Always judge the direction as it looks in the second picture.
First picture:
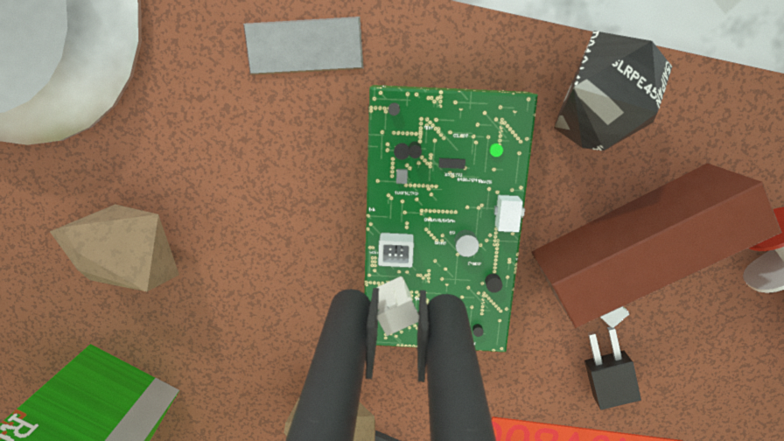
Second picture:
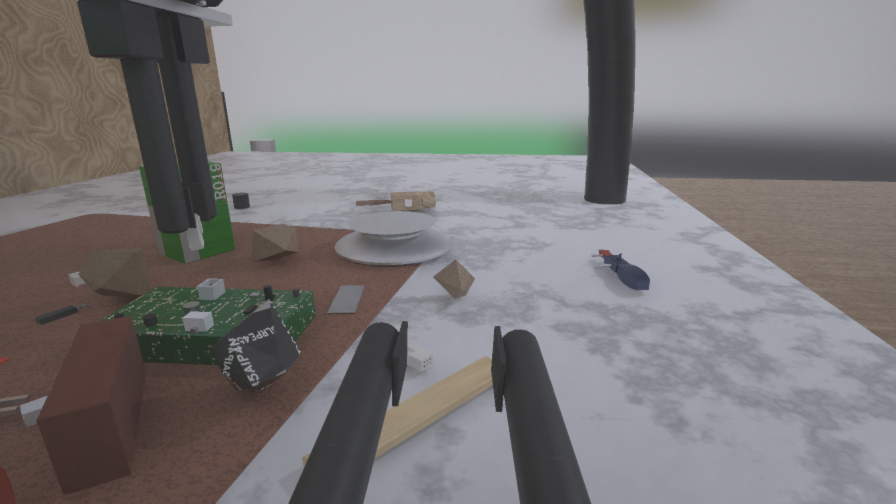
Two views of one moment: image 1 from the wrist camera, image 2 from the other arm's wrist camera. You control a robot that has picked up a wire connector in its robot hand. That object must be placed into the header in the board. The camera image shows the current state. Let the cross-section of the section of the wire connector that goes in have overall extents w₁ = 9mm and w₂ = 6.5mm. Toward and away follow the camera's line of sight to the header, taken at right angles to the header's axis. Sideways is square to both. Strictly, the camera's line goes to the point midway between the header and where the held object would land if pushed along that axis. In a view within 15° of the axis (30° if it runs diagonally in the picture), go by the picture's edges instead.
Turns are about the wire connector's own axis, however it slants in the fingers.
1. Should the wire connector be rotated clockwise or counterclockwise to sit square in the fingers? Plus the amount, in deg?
clockwise, 27 deg
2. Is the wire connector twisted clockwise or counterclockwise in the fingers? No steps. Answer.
counterclockwise
